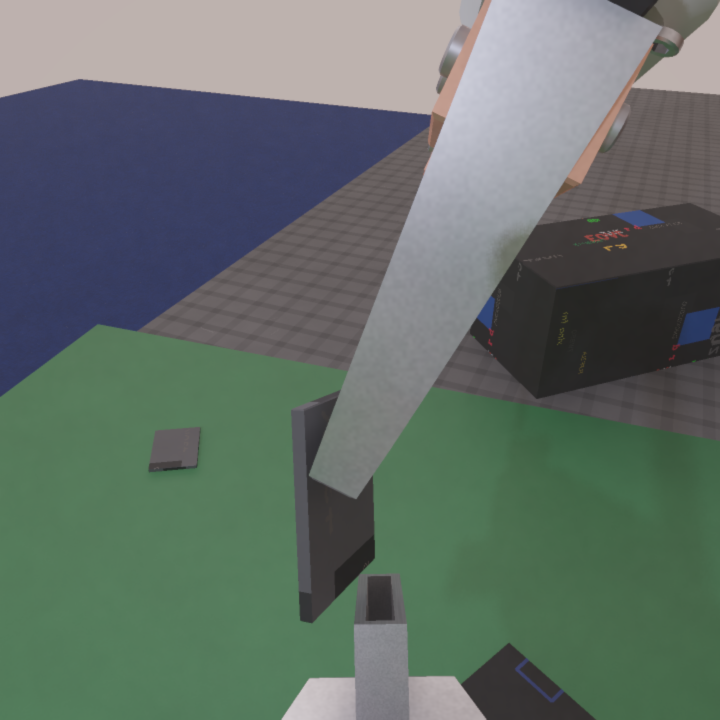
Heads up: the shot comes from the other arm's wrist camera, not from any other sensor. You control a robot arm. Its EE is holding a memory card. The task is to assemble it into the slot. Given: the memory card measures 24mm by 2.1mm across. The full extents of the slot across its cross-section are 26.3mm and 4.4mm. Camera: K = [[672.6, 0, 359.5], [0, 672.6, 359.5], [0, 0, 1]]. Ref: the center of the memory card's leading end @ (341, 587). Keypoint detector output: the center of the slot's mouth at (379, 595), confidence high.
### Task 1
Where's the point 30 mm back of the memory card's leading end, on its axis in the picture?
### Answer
(335, 406)

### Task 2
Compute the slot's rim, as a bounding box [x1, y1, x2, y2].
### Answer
[365, 575, 395, 620]

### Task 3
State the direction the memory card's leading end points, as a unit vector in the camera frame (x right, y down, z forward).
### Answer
[0.03, 0.99, 0.13]

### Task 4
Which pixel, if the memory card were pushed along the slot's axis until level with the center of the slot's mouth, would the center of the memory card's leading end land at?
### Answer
(341, 602)

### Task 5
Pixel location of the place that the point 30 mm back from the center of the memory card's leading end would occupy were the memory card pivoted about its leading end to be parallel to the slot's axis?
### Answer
(337, 403)

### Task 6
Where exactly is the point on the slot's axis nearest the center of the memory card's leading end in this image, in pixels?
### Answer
(379, 581)

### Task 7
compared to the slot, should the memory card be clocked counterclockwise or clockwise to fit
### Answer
counterclockwise

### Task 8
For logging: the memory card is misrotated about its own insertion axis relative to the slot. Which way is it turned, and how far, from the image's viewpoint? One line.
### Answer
clockwise 23 degrees

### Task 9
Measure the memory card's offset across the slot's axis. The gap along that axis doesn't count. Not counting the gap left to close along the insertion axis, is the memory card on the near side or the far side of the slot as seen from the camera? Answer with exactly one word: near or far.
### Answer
near

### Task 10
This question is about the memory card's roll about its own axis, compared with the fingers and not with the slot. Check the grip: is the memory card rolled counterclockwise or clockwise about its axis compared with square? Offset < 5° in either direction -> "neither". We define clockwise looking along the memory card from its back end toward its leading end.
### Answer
Clockwise

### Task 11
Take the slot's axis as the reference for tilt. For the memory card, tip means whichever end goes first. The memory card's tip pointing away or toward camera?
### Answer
away

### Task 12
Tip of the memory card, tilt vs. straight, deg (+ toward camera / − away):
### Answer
-11°
